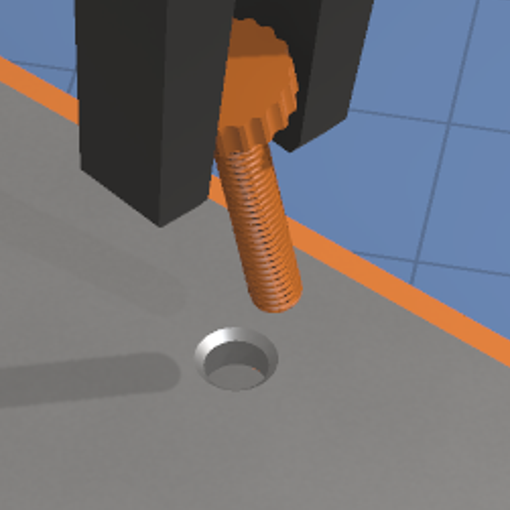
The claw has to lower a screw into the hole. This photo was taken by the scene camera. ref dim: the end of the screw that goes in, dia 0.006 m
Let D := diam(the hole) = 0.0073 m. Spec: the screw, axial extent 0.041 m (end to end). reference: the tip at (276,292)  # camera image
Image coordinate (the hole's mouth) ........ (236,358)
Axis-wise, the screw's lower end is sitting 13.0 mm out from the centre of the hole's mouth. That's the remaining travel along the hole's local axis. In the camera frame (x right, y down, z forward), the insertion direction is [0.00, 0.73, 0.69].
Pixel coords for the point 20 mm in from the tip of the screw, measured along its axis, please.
(250,187)
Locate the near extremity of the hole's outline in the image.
(236,383)
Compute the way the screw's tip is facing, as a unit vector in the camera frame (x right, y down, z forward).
[0.14, 0.61, 0.78]
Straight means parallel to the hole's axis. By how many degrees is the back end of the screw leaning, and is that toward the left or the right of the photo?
8°, toward the left.
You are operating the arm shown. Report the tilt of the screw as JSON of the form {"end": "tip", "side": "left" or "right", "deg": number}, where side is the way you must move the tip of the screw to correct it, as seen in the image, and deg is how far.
{"end": "tip", "side": "left", "deg": 8}
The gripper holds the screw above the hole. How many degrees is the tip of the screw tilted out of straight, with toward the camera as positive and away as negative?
-9°
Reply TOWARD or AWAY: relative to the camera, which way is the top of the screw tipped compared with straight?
TOWARD
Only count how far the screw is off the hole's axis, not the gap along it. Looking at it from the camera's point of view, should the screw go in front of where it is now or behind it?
behind
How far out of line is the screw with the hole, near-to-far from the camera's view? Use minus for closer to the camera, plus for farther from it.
-2 mm
